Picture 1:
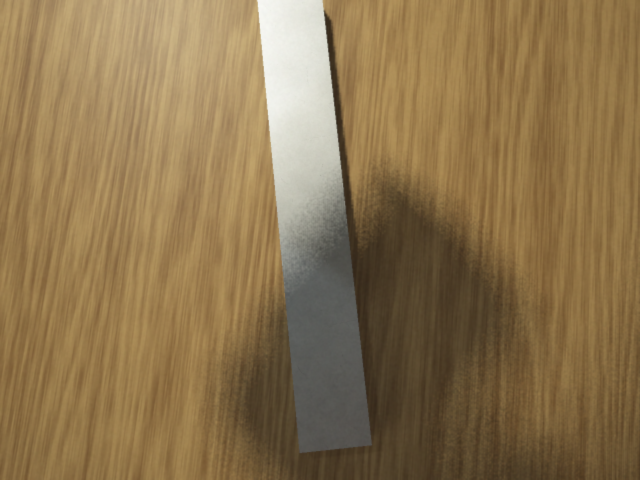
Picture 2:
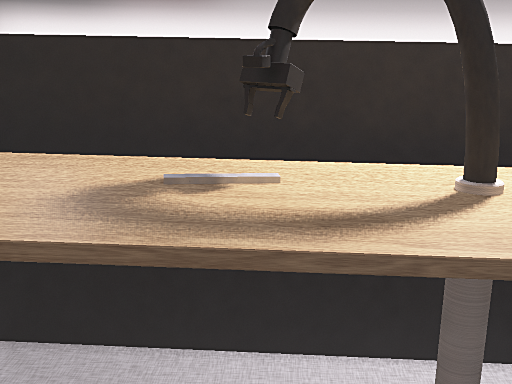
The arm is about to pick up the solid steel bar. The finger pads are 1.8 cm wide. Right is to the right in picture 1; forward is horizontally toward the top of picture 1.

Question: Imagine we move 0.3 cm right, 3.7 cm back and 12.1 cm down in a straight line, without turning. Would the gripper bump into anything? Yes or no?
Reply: Yes
